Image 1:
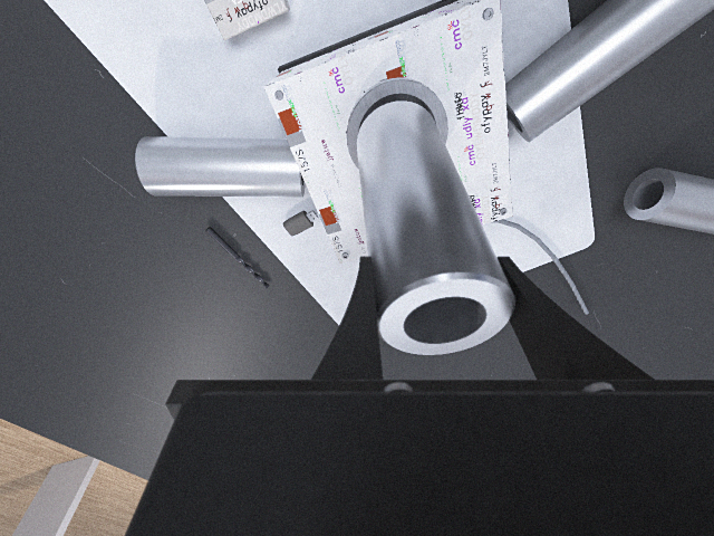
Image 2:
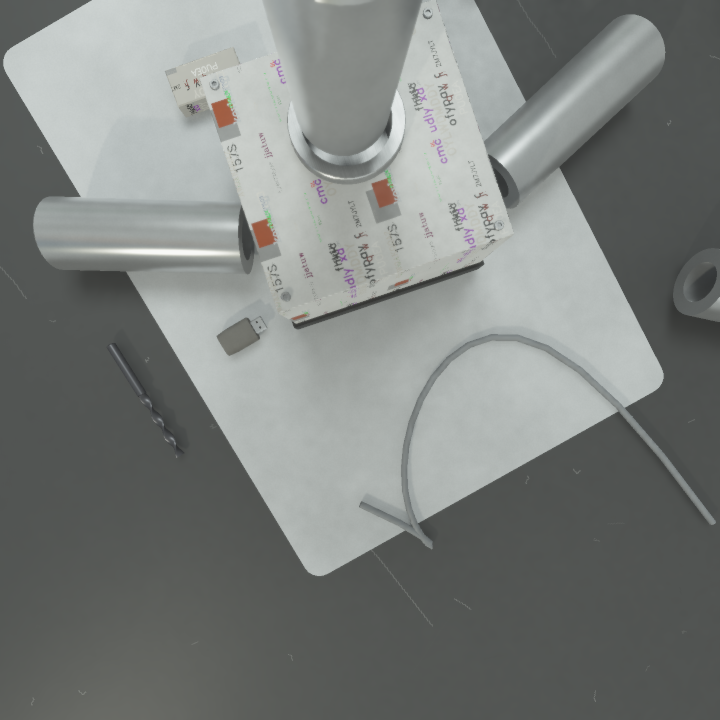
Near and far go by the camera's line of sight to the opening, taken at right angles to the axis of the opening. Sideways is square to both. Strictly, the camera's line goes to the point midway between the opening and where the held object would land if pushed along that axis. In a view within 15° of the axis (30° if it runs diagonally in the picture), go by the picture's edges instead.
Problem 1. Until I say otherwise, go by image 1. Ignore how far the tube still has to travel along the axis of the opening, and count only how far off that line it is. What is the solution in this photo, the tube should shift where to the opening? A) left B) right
B

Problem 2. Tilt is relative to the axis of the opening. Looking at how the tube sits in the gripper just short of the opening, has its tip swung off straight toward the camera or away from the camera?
Its tip has swung 11° toward the camera.

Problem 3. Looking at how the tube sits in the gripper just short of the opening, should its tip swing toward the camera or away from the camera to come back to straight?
Its tip should swing 11° away from the camera.

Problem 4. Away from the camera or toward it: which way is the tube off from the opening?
toward
